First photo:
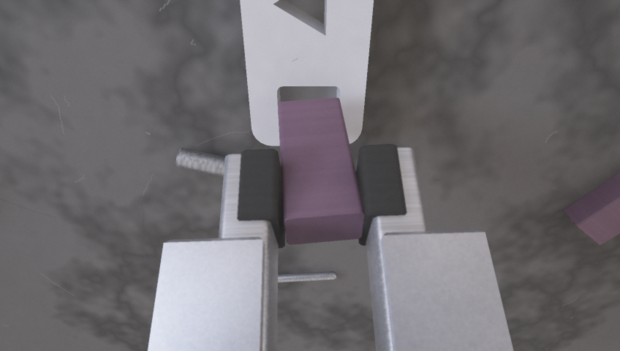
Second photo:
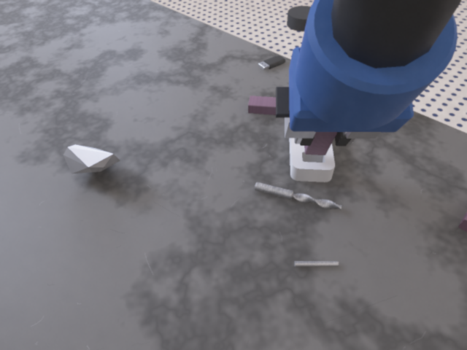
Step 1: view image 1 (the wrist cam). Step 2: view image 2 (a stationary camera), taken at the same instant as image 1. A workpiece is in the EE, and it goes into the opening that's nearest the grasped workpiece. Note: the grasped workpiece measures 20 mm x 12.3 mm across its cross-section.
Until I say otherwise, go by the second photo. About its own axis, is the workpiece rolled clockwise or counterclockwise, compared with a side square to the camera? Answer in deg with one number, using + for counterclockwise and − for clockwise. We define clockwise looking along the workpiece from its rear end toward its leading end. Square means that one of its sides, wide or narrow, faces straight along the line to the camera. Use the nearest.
23.8

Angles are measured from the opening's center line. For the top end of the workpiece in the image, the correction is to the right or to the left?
left

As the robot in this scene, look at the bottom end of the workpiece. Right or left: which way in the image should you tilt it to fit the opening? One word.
right

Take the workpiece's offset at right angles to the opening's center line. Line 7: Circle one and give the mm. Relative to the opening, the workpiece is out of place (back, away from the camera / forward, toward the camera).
Back, away from the camera, 1.0 mm

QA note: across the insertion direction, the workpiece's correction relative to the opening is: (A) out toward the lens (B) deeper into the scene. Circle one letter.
A

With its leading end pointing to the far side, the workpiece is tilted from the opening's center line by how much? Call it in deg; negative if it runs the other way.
13.2

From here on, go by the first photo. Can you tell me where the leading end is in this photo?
[309, 114]

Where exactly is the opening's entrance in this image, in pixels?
[308, 105]

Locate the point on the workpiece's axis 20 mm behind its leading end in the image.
[315, 158]

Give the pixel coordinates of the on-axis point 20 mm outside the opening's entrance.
[309, 132]

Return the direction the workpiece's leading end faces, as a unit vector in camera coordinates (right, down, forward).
[-0.08, -0.76, 0.65]

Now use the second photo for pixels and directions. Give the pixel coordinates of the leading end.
[314, 149]

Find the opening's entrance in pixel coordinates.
[313, 157]

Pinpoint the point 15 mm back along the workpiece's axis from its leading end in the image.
[318, 140]

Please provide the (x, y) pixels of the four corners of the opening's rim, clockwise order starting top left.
[301, 151], [324, 152], [325, 162], [302, 161]

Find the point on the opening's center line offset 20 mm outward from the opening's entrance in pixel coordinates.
[316, 141]

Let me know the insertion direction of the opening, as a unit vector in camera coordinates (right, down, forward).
[0.03, 0.67, 0.74]

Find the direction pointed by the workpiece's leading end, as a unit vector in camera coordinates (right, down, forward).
[-0.02, 0.46, 0.89]

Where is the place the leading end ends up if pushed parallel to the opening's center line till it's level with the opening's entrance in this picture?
[313, 156]

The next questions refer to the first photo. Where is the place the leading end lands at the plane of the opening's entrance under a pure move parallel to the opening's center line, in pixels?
[309, 102]

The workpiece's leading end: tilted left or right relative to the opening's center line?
left

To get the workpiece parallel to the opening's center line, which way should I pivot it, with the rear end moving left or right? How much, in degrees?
4.4 deg left
